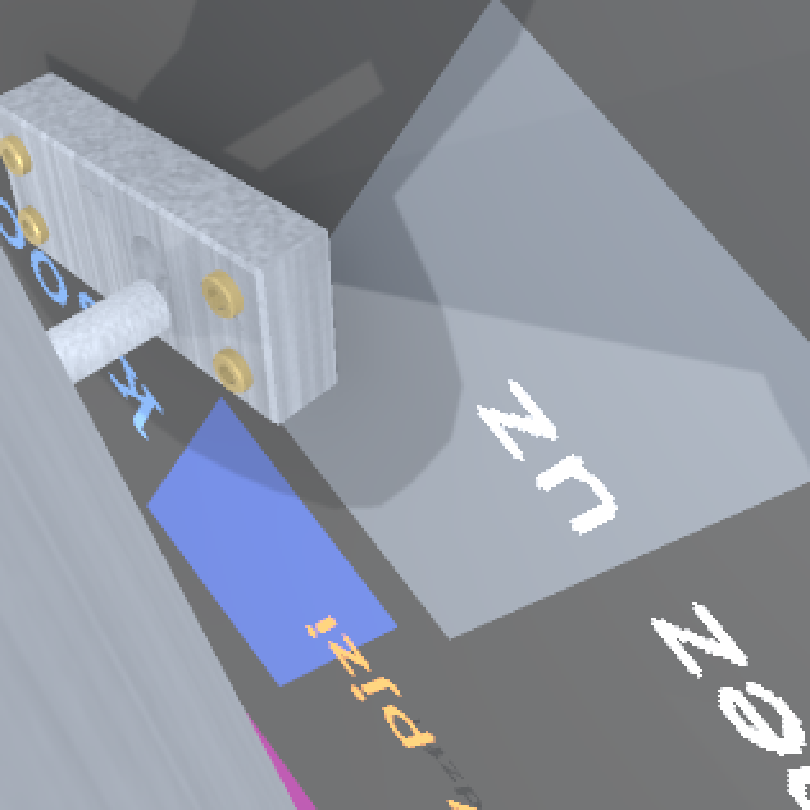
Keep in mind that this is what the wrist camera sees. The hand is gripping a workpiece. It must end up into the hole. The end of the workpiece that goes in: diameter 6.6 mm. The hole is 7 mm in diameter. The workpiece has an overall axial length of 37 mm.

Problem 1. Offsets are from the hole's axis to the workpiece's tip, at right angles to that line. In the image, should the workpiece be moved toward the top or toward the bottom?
Top
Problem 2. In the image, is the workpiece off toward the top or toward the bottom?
Bottom
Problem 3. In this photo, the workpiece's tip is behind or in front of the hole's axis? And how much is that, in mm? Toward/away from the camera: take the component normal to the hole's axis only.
behind, 5 mm
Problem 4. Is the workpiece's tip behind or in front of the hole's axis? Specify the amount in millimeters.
behind, 5 mm
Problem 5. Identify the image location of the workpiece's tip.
(153, 304)
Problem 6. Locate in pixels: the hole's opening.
(150, 263)
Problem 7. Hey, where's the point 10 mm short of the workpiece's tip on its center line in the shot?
(81, 345)
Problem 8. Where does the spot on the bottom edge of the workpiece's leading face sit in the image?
(167, 328)
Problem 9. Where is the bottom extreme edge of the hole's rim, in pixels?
(166, 290)
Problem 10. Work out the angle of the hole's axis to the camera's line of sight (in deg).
65.6°
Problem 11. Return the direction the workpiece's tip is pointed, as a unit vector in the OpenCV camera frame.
[0.74, -0.44, 0.51]
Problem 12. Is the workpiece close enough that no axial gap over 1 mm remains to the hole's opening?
yes
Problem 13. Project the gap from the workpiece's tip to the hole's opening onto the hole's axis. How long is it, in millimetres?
0 mm
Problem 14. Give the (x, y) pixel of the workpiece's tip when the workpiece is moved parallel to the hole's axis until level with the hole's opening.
(154, 303)
